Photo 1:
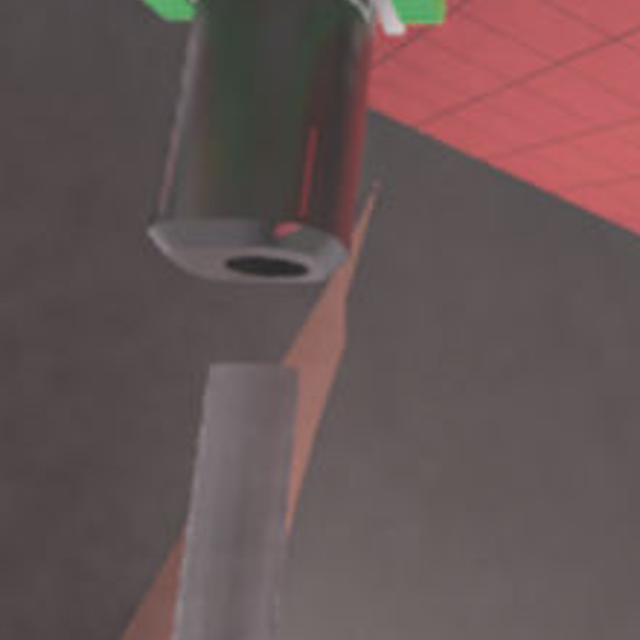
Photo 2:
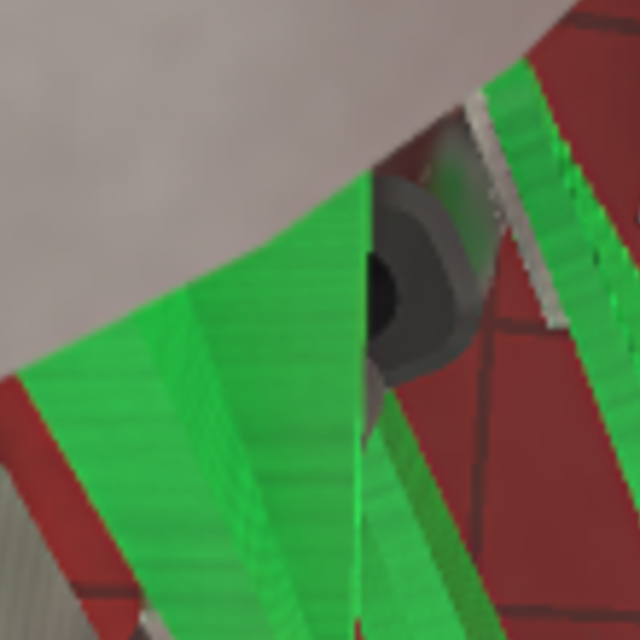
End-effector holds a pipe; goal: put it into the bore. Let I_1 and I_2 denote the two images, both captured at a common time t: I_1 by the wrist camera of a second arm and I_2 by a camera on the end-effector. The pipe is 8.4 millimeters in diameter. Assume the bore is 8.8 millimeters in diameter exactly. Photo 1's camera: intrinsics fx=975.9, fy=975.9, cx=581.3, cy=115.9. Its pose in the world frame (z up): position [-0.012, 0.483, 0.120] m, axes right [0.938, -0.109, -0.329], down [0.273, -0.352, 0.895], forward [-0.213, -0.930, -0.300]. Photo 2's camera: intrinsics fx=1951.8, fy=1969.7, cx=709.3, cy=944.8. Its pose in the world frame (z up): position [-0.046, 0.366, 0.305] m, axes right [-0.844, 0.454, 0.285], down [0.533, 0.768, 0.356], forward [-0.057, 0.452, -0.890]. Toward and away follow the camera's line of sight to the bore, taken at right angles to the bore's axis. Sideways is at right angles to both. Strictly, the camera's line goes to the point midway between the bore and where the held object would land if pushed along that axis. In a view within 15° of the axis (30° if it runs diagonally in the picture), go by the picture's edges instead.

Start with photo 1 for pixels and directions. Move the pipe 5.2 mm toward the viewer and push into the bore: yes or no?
No. That move goes the wrong way. Shift the pipe 5.2 mm away from the viewer. Then push it straight in.
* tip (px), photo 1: (255, 369)
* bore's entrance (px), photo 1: (267, 267)
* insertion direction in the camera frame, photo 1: [0.01, -0.92, 0.40]
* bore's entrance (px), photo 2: (349, 293)
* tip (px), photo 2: (337, 390)
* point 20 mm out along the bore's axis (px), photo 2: (317, 360)
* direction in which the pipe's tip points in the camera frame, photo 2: [0.01, -0.55, 0.84]
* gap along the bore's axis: 11.3 mm
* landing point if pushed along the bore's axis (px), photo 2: (354, 351)
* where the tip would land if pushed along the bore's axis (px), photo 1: (272, 255)
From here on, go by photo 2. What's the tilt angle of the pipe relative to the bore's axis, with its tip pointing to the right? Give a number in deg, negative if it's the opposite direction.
1
